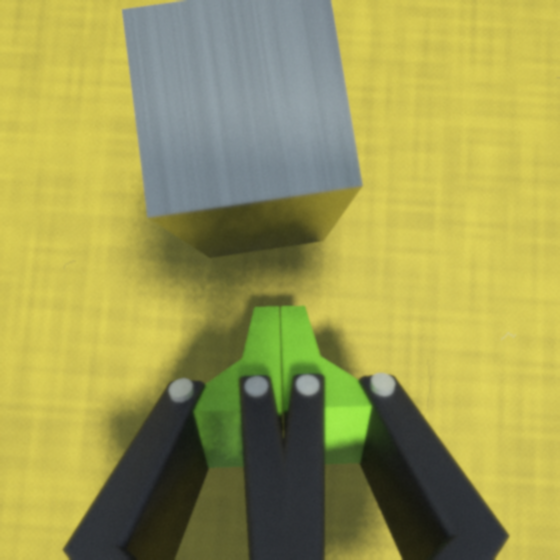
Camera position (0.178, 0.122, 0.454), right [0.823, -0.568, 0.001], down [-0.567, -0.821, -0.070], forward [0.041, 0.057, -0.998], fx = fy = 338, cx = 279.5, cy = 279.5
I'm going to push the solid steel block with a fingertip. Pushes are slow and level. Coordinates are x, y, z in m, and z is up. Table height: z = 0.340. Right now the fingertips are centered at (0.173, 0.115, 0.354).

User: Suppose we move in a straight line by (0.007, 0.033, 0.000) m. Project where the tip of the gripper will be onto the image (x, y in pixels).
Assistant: (239, 231)

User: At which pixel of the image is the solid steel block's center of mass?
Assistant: (252, 158)

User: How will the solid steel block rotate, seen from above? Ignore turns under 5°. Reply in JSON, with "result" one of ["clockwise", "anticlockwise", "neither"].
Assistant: {"result": "clockwise"}

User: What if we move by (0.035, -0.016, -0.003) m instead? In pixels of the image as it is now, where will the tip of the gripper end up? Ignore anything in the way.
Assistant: (403, 311)

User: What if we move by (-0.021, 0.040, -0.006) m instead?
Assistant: (154, 264)

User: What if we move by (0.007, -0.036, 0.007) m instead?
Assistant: (378, 433)

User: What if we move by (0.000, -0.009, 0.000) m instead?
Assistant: (298, 360)
